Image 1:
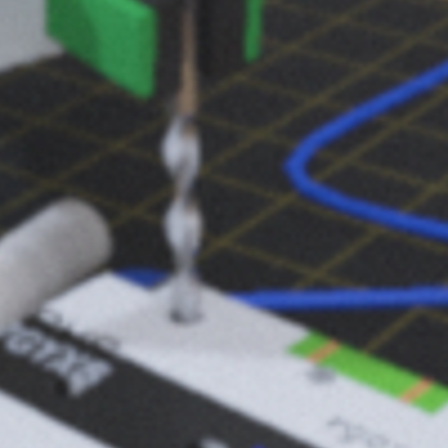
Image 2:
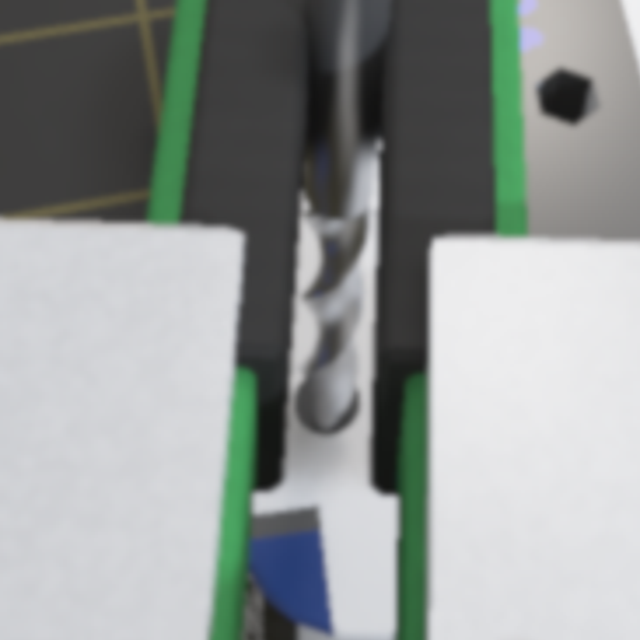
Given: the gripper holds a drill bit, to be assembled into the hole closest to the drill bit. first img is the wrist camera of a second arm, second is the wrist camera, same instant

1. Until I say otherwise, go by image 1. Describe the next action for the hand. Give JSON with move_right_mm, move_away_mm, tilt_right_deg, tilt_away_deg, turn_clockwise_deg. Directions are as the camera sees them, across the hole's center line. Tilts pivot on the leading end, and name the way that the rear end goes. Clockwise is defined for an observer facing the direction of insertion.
{"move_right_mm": -0.1, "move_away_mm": 0.0, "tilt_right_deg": 0, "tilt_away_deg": 0, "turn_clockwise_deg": 0}
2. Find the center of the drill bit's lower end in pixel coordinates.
[185, 314]
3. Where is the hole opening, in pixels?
[185, 315]
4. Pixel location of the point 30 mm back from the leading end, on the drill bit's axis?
[180, 120]
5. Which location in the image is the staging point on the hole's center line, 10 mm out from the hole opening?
[183, 253]
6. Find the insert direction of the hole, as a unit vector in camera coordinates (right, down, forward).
[0.02, 0.85, 0.53]
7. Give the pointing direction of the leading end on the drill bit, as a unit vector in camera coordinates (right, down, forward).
[0.02, 0.84, 0.54]
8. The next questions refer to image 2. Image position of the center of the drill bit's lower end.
[325, 400]
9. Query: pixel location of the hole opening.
[327, 402]
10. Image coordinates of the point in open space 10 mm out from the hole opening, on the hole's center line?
[329, 343]
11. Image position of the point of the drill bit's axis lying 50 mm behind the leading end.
[348, 24]
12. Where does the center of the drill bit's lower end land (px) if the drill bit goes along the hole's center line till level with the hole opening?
[325, 401]
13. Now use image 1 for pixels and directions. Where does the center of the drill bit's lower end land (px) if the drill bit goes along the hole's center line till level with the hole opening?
[185, 315]
